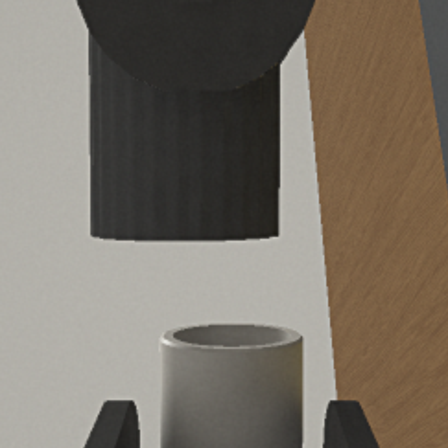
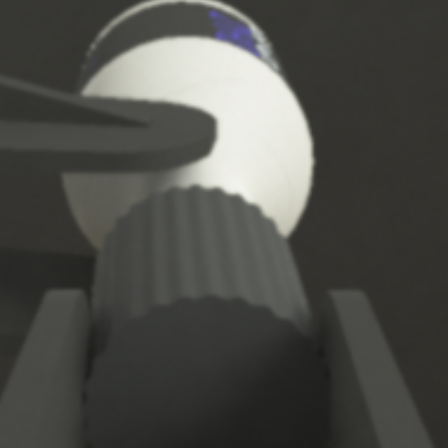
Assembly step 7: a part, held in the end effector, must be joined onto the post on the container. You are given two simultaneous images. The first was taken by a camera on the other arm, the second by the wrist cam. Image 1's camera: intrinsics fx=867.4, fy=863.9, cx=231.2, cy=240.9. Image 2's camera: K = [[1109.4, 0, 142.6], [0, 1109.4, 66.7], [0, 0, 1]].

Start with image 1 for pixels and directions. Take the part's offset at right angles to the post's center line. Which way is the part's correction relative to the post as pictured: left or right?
Right
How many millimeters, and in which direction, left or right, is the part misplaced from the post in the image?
5.1 mm, left
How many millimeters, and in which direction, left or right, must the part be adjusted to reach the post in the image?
5.1 mm, right
